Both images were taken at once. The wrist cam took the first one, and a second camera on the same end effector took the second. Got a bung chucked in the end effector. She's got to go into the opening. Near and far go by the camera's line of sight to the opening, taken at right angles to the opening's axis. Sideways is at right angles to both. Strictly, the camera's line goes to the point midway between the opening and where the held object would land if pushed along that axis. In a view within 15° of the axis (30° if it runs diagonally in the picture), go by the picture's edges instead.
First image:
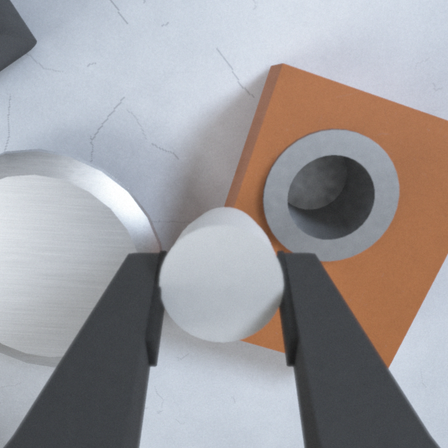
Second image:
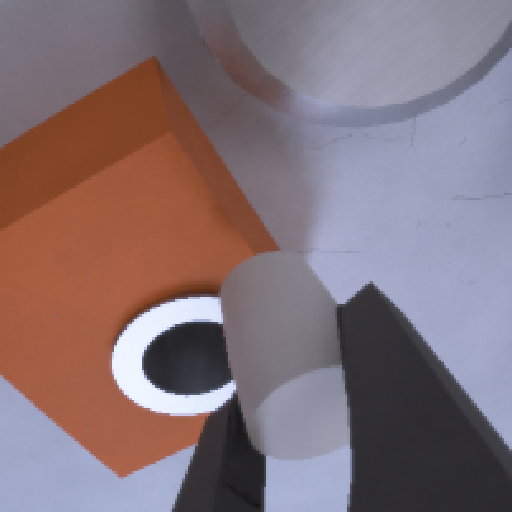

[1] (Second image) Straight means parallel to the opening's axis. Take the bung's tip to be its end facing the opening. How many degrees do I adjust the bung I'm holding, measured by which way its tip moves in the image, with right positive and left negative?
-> 3°
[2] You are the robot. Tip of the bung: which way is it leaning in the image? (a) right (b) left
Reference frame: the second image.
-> b
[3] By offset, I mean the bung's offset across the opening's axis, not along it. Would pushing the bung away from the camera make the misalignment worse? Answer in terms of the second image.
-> No
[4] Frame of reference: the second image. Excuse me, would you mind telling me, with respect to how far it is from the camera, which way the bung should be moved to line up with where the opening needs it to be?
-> Farther from the camera
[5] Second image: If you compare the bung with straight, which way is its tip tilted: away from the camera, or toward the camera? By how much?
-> Toward the camera, 3 degrees
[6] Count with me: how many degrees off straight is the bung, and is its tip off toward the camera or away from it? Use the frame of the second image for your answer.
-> 3 degrees, toward the camera.
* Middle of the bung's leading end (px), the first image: [224, 242]
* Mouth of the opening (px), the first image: [331, 198]
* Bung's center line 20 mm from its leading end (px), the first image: [222, 268]
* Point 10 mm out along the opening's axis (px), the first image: [339, 208]
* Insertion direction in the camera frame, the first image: [0.01, -0.34, 0.94]
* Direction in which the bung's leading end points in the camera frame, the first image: [0.03, -0.27, 0.96]
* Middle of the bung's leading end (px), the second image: [267, 289]
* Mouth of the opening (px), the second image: [194, 360]
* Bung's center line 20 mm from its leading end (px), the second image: [299, 368]
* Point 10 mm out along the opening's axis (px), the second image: [201, 394]
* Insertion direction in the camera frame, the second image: [-0.22, -0.57, 0.79]
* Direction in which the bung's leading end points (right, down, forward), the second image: [-0.29, -0.60, 0.75]
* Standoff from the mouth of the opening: 10 mm
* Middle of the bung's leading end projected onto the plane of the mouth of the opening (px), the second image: [256, 257]
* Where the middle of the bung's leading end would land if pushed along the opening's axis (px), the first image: [225, 230]
